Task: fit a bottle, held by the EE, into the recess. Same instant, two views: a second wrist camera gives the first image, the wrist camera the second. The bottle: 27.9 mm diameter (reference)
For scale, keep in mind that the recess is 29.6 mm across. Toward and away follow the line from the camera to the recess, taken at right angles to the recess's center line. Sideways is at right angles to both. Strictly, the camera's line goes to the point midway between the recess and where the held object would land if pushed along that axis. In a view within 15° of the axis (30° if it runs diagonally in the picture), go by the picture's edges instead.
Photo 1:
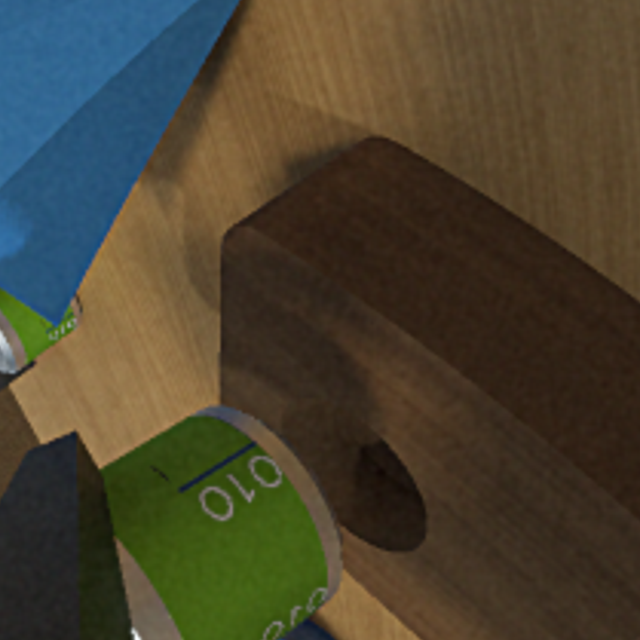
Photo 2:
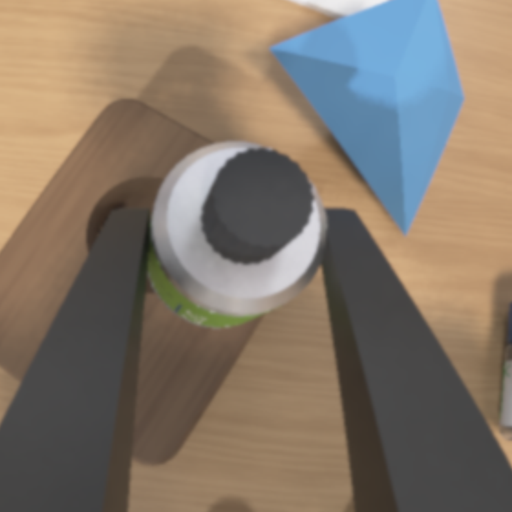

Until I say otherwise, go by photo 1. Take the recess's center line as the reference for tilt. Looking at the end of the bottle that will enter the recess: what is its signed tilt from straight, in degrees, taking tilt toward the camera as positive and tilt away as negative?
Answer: -6°

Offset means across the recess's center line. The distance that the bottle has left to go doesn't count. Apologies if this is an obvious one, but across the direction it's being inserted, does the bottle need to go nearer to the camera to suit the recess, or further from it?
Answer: further

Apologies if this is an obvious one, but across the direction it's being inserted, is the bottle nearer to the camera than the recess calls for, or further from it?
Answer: nearer

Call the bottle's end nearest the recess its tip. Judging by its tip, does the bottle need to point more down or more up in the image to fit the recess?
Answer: up

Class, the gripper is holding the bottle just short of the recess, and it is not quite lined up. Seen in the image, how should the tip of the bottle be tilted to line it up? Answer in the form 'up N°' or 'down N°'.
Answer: up 7°

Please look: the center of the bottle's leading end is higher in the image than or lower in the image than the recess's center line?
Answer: Higher

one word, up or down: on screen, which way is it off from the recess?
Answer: up
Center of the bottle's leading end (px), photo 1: (271, 500)
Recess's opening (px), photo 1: (351, 478)
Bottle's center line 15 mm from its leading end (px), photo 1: (176, 564)
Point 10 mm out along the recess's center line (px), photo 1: (307, 519)
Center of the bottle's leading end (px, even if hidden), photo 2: (214, 259)
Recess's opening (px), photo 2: (145, 233)
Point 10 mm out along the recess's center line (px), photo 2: (140, 222)
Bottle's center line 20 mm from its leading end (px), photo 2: (233, 235)
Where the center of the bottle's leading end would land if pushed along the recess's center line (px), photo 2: (214, 277)
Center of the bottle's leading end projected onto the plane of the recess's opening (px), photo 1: (375, 405)

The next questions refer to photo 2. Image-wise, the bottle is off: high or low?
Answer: Low

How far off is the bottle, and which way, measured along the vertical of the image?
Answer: 10.7 mm toward the bottom

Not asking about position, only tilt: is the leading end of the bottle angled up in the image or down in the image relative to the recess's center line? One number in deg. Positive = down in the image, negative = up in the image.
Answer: 0

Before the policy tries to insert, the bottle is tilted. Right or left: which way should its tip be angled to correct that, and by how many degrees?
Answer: Right, 9 degrees

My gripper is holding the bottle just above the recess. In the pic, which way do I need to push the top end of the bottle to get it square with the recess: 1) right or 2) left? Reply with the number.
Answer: 2
